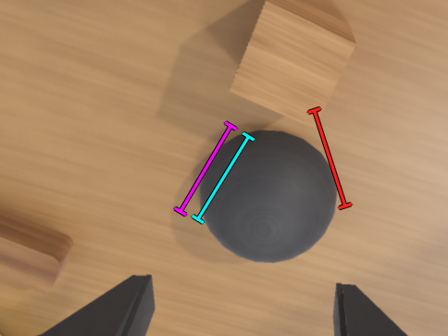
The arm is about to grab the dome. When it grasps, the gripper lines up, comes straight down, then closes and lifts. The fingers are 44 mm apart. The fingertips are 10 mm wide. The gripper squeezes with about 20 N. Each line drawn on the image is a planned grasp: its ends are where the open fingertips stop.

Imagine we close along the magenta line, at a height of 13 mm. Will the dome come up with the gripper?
No.
